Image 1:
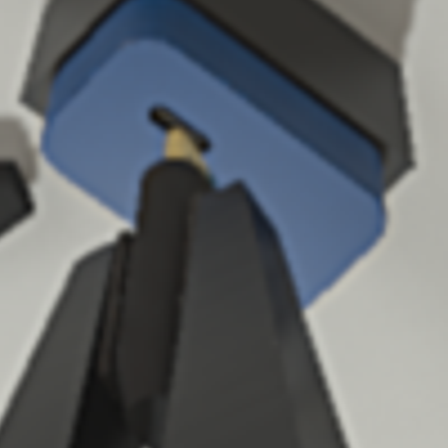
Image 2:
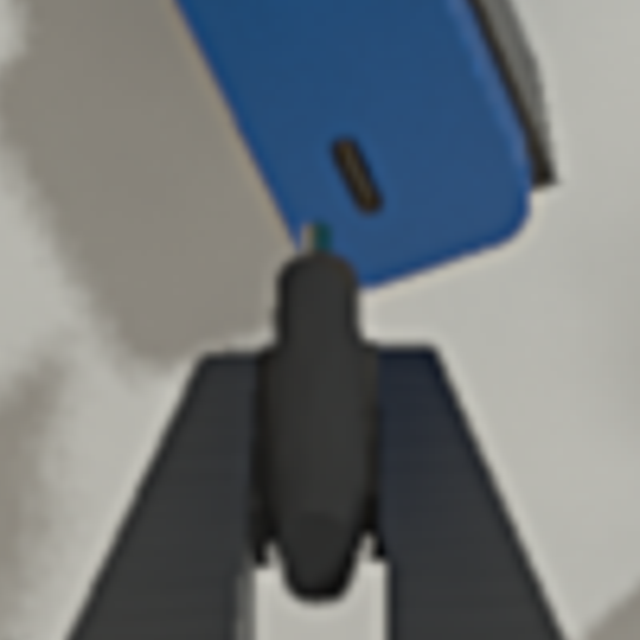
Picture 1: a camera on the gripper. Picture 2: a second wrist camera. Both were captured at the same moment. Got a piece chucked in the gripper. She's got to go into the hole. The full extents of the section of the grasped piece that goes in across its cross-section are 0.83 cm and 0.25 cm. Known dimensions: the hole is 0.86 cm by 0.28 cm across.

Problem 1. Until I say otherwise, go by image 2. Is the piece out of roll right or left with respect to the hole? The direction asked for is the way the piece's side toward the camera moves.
Right
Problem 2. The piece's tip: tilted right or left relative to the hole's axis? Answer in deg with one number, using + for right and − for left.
0.0
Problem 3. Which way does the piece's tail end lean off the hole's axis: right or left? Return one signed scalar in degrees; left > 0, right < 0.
0.0
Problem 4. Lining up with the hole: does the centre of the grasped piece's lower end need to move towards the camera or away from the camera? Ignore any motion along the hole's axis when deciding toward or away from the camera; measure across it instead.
Towards
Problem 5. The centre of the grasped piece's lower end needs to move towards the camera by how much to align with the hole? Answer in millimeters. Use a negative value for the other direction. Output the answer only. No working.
2.1
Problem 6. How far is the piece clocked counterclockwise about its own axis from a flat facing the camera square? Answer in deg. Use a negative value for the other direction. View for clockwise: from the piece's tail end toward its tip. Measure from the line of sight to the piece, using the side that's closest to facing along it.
3.8
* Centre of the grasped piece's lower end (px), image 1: x=191, y=160
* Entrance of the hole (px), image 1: x=179, y=130
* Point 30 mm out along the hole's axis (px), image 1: x=161, y=310
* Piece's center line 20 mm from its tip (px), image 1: x=180, y=285
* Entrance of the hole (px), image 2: x=356, y=176
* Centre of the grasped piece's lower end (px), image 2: x=319, y=261
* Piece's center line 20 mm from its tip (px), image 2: x=318, y=401
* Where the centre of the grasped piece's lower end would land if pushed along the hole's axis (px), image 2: x=320, y=197
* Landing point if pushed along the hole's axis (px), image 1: x=196, y=104
